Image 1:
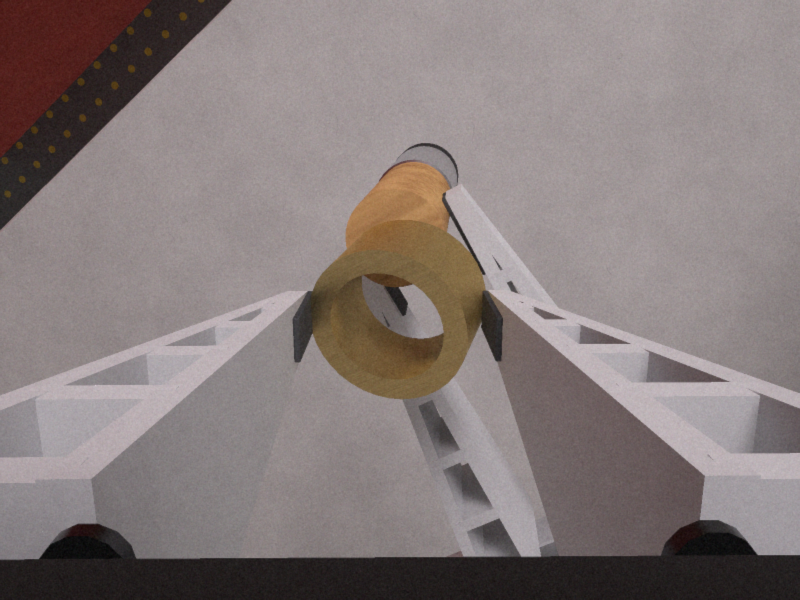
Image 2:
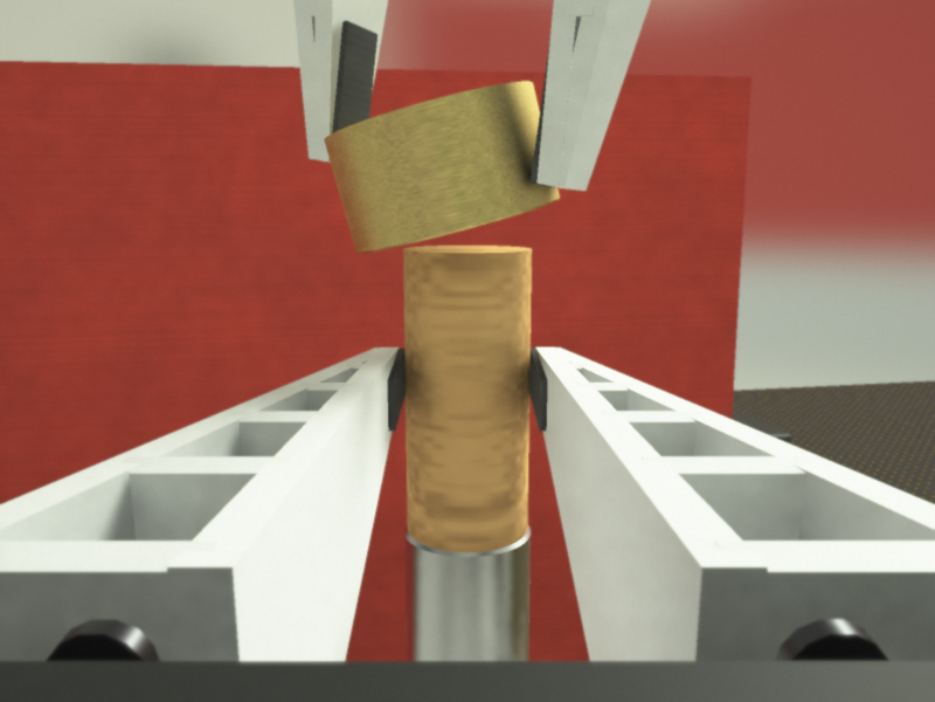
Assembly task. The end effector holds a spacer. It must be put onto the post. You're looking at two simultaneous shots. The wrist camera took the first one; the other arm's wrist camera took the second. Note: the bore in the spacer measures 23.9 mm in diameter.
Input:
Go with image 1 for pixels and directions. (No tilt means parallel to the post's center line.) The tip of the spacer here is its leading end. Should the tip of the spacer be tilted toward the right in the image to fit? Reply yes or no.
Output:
no
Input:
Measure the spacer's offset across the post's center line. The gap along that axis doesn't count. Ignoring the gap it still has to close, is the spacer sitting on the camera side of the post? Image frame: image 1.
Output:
No
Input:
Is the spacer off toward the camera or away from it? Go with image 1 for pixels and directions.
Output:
away
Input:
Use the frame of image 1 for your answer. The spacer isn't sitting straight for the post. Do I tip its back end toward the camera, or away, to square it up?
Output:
Toward
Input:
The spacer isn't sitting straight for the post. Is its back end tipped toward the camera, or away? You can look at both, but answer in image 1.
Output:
Away
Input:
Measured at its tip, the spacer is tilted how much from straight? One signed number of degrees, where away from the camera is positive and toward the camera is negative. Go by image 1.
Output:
-12°
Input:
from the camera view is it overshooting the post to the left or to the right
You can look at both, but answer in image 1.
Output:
to the right
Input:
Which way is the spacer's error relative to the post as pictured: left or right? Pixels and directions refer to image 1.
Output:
Right
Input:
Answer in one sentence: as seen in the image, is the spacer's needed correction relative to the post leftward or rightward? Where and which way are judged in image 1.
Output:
Its needed correction is leftward.
